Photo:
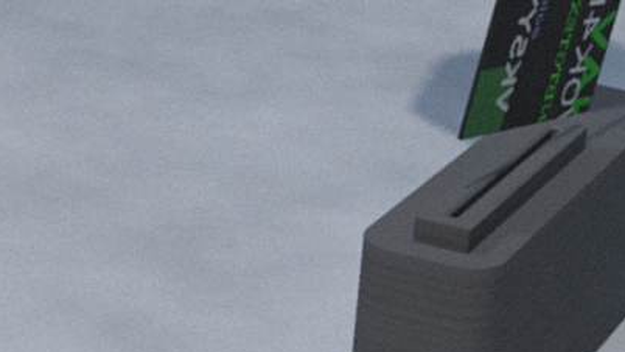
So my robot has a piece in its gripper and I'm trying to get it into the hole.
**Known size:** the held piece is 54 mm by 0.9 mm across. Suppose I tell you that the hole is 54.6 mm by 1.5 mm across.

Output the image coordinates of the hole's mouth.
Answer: (506, 168)
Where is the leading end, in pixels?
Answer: (526, 125)
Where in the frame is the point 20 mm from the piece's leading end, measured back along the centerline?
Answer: (558, 15)
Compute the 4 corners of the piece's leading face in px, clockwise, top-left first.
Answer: (460, 138), (580, 111), (585, 113), (465, 140)
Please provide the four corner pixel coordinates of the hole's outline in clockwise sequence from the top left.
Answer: (448, 213), (551, 126), (559, 128), (457, 215)
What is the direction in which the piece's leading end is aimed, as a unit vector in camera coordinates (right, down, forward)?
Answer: [-0.26, 0.90, 0.34]
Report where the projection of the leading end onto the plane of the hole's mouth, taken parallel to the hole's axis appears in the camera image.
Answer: (521, 159)
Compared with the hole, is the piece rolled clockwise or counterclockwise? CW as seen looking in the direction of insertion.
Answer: Clockwise
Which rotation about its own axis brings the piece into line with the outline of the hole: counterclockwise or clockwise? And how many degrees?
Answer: Counterclockwise, 7°
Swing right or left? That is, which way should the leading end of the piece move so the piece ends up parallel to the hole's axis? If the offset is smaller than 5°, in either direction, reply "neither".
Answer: Right
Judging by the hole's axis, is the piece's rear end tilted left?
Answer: No
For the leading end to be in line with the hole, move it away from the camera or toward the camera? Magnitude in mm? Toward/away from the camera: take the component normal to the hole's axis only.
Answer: Toward, 5.8 mm
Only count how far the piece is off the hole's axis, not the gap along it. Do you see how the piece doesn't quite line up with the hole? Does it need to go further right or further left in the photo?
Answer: It needs to go further left.
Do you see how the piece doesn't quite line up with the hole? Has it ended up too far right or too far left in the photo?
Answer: It's ended up too far right.
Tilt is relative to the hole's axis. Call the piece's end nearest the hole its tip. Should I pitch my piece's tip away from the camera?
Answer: Yes.
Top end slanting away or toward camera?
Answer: away
